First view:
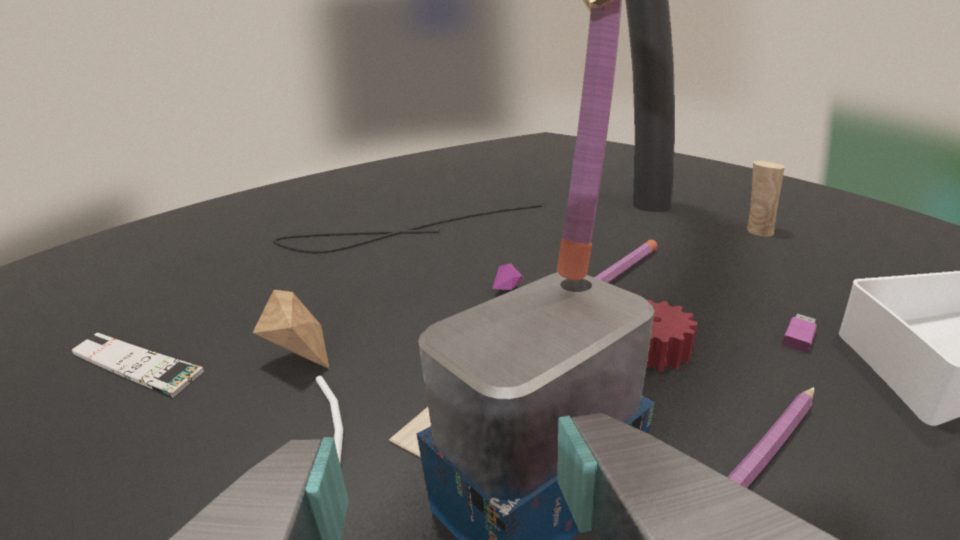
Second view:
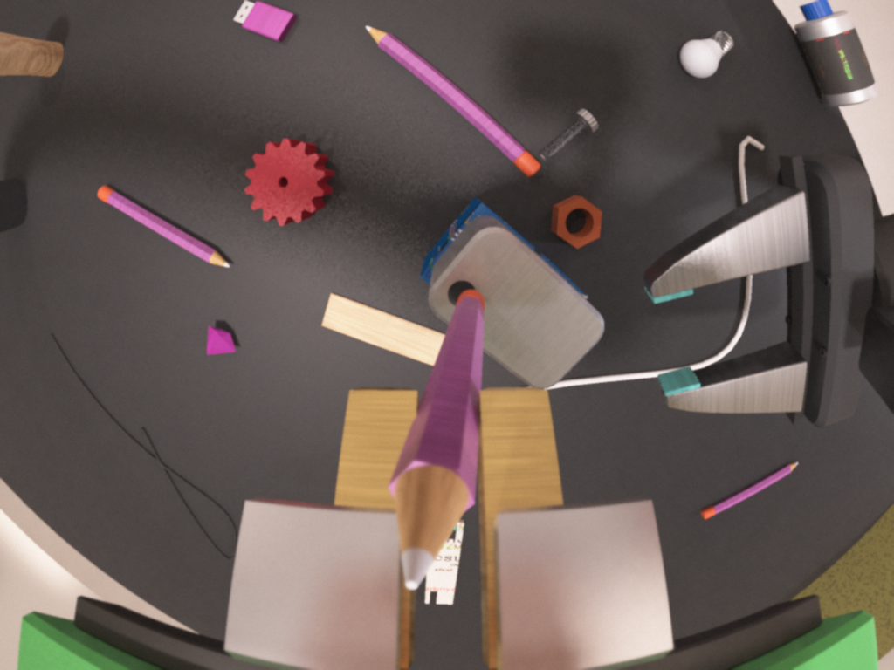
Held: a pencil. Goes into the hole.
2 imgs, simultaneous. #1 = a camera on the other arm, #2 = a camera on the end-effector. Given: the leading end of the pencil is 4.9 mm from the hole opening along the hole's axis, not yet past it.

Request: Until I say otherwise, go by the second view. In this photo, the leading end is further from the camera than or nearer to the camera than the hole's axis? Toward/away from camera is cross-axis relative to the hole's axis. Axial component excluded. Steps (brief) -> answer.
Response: The second view: leading end at x=471, y=302, hole at x=461, y=294
The first view: leading end at x=571, y=275, hole at x=576, y=284
Let g be the gap along the axis, d the offset away from the second view's camera, and s the offset to the right in the second view
s ≈ 3.1 mm
In the second view it looks 3.4 mm out along the axis: 0.3 g + 0.95 d - 0.03 s = 3.4
In the first view it looks 3.0 mm out along the axis: 0.9 g - 0.06 d - 0.43 s = 3.0
Solving: g = 5.0 mm, d = 2.1 mm
Answer: Further
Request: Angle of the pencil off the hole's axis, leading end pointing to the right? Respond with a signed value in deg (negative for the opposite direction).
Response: 4
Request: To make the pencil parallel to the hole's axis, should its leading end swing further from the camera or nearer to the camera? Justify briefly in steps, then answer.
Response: If it were straight, the pencil would be seen about 19° from end-on
It's seen about 11° from end-on
Its tail end leans 19 - 11 = 8° nearer to the camera, so its leading end points further from the camera
Answer: Nearer
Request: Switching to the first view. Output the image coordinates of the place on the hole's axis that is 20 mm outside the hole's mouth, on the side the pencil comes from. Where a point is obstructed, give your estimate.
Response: x=577, y=229
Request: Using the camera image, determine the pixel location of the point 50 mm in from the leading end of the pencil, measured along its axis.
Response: x=593, y=123
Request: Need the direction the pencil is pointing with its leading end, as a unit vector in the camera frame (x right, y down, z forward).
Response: [-0.09, 0.93, 0.34]
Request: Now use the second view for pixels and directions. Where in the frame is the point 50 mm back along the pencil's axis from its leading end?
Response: x=463, y=340
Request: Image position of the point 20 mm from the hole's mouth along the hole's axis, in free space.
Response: x=464, y=311
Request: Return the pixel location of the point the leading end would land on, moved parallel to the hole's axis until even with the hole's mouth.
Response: x=470, y=298
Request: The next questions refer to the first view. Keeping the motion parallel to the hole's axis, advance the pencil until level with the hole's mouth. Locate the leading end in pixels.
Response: x=570, y=288
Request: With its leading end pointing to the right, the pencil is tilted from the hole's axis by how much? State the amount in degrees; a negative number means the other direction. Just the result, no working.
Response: -7
